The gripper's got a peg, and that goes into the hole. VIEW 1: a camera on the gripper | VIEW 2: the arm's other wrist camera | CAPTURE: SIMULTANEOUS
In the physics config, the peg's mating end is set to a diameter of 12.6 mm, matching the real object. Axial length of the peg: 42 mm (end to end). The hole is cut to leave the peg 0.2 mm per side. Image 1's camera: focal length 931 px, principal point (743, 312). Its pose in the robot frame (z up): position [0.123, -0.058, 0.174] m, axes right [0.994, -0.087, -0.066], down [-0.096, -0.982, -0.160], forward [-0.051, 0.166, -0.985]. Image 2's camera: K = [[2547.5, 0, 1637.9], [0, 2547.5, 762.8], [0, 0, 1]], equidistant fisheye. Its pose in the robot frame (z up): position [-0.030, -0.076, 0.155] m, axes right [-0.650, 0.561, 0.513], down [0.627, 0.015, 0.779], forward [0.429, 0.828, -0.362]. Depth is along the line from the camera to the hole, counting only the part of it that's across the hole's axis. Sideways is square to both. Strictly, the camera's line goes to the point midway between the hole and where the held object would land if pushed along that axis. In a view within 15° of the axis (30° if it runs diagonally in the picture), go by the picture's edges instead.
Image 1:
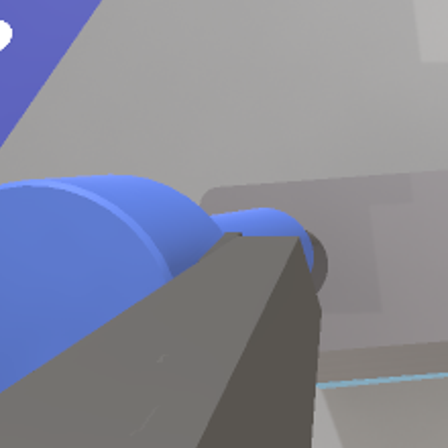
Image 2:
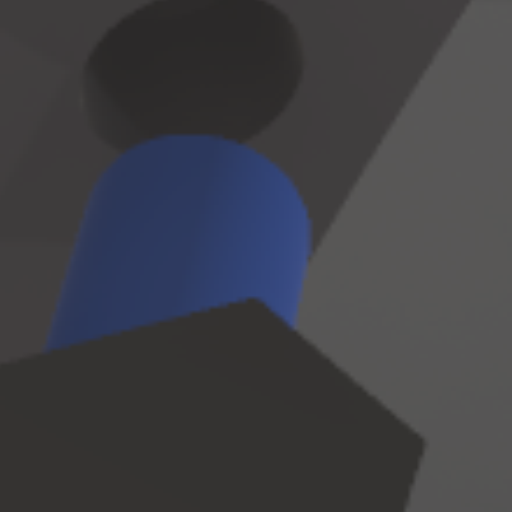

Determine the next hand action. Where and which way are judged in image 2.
Swing the peg's tail end 16° to the right and 14° away from the viewer, pivoting on its tip. Move the peg 1.3 mm to the right and 1.8 mm toward the viewer. Then guide it straight in.
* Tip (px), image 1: (268, 253)
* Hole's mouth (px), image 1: (284, 267)
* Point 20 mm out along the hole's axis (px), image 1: (211, 234)
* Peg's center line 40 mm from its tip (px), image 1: (60, 305)
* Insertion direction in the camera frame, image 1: [-0.02, 0.17, 0.99]
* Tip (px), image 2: (196, 232)
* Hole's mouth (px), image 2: (192, 77)
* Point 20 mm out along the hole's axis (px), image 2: (247, 353)
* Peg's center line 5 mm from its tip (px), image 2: (182, 291)
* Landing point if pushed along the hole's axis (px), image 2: (173, 105)
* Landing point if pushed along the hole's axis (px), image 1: (299, 268)
